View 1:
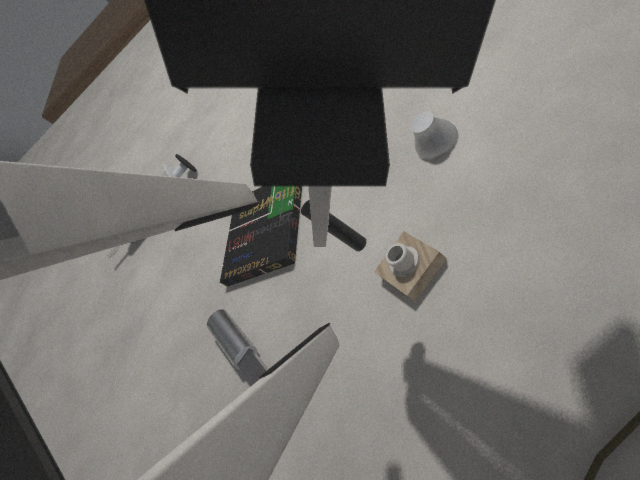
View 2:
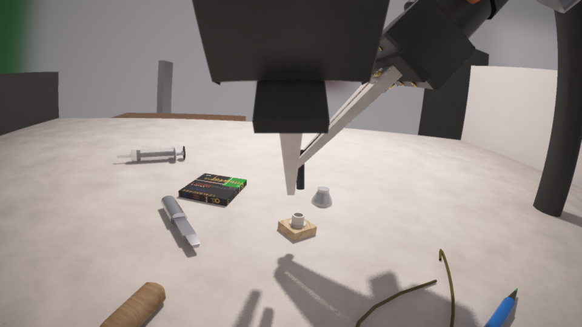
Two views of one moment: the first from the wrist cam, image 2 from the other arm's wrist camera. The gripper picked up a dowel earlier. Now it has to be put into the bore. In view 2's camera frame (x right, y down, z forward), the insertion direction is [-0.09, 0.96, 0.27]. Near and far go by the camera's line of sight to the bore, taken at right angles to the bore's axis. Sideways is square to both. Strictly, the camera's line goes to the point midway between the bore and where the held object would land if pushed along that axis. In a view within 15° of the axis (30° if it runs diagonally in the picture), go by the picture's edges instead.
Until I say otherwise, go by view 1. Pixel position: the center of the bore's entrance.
[395, 253]

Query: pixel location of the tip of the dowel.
[360, 244]

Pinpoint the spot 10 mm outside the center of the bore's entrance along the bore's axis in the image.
[383, 244]

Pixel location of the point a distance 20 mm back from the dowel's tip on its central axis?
[327, 221]

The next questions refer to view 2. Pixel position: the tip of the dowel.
[300, 188]

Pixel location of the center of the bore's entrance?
[298, 214]

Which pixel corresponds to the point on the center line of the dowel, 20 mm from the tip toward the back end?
[300, 164]

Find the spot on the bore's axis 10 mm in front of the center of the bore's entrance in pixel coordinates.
[299, 204]

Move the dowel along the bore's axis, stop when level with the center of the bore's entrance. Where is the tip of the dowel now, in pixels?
[297, 219]

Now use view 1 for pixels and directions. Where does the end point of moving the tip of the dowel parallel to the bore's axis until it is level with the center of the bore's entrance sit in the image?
[395, 272]

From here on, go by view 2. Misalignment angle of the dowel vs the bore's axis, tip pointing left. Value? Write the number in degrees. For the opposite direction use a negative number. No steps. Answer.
-6

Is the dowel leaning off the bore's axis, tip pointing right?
Yes

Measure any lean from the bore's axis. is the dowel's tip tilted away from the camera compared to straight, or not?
no

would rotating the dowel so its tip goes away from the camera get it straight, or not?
yes

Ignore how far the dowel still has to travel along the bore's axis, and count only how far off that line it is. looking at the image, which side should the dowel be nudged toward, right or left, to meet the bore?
right

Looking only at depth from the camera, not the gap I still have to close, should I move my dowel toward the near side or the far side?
Toward the far side.
